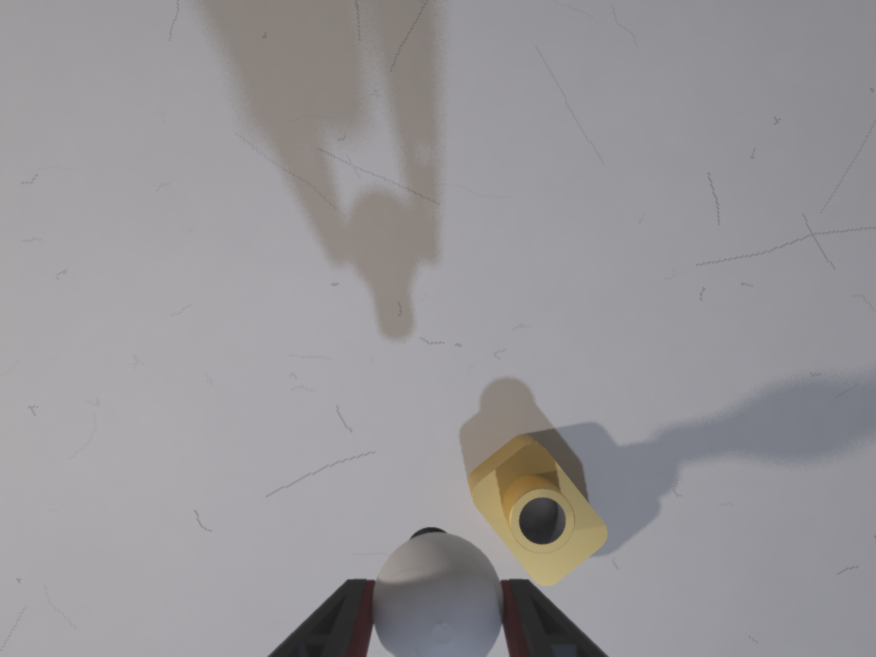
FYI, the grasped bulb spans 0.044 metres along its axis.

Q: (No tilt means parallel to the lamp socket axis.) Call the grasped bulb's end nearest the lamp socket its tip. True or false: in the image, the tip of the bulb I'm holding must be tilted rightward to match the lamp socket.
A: True
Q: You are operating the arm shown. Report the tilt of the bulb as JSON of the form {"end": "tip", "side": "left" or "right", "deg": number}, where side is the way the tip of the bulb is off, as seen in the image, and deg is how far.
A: {"end": "tip", "side": "left", "deg": 3.1}
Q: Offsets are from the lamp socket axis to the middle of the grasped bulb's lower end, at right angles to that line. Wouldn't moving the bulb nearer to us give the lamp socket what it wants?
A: No
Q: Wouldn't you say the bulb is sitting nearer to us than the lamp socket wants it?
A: Yes
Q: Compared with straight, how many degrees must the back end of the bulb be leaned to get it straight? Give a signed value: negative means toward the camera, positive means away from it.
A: +1.9°
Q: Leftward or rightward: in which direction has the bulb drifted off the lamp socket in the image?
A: Leftward
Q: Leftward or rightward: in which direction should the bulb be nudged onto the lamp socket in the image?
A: Rightward
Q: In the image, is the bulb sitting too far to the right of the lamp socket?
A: No
